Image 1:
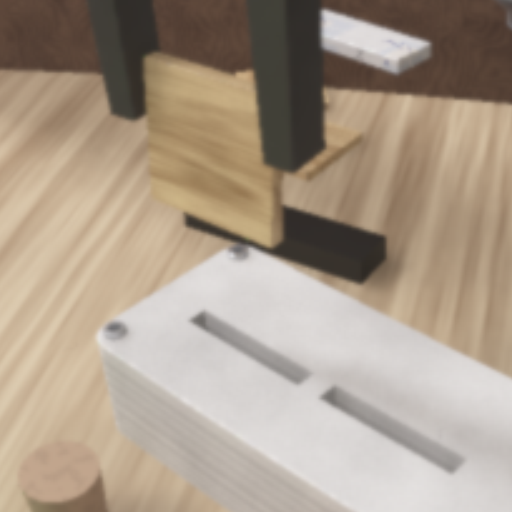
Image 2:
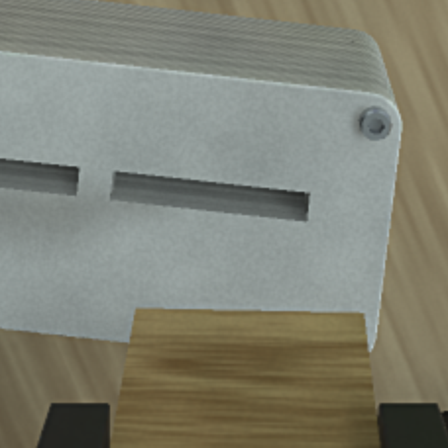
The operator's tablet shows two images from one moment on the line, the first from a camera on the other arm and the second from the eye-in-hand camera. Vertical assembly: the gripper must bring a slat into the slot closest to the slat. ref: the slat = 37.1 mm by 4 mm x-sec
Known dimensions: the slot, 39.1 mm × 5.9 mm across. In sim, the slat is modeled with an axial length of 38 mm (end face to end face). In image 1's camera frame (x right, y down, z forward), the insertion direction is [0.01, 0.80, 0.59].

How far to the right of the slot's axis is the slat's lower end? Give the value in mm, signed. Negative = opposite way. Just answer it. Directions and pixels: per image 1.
-5

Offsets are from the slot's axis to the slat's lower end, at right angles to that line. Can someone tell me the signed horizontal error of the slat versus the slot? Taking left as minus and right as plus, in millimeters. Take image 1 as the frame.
-5 mm

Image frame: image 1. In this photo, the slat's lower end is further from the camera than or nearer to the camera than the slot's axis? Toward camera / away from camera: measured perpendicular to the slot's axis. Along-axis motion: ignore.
Further

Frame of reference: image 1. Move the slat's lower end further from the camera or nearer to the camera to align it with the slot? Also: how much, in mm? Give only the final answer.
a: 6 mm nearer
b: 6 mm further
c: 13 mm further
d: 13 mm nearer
a

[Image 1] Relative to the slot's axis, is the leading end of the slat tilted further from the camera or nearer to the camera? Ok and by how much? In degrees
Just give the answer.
Nearer, 2 deg

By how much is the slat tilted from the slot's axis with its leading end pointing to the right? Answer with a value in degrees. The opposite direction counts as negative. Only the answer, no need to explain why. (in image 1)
-4

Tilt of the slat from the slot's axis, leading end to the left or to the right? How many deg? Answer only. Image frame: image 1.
Left, 4 deg

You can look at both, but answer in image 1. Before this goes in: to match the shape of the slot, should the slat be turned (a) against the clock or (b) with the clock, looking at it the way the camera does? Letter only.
b

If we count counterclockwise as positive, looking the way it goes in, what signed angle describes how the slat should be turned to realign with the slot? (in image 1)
-6°

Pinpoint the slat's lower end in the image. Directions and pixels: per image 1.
(214, 219)

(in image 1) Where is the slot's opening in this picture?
(248, 346)

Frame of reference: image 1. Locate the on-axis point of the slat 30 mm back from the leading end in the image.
(211, 103)

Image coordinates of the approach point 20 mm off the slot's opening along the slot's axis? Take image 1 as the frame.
(242, 282)

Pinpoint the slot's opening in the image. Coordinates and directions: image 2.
(209, 196)

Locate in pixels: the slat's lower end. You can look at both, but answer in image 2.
(249, 320)

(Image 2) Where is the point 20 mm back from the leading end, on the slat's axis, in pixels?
(246, 423)

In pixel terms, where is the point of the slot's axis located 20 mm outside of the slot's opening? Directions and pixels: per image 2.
(205, 258)

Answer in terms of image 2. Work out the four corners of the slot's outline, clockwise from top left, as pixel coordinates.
(112, 170), (310, 192), (306, 221), (109, 199)

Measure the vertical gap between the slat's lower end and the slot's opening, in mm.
35 mm

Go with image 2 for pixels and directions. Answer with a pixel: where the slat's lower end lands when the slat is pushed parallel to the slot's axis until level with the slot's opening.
(249, 200)

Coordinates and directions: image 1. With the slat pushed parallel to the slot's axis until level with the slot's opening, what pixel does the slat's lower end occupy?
(226, 333)

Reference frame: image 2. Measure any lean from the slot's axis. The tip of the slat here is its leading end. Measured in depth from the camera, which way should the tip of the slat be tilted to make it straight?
Away from the camera

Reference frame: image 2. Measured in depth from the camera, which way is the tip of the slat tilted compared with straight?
Toward the camera
